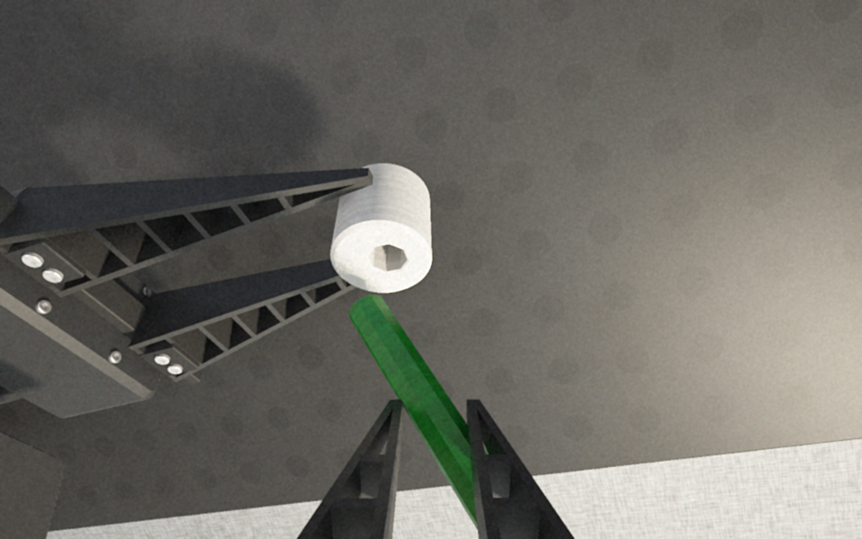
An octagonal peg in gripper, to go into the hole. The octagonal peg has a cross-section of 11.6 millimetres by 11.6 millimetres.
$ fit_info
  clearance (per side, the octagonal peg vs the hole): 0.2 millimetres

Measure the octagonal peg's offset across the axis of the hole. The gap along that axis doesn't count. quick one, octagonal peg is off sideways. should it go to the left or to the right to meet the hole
to the right
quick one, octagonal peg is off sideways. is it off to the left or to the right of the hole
to the left
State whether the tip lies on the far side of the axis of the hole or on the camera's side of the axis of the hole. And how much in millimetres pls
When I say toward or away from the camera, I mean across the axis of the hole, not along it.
far side, 12.0 mm
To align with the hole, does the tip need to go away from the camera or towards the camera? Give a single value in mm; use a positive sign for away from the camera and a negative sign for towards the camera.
-12.0
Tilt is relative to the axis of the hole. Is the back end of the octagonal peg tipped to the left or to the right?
right
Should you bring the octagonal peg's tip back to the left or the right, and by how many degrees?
The right, 30°
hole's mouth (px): [387, 259]
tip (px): [365, 307]
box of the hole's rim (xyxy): [368, 245, 406, 272]
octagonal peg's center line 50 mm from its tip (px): [448, 437]
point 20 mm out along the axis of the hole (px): [385, 306]
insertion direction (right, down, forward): [-0.02, -0.72, 0.70]
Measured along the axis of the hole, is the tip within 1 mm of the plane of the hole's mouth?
no
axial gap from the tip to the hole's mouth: 11.0 mm
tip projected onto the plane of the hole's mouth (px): [367, 283]
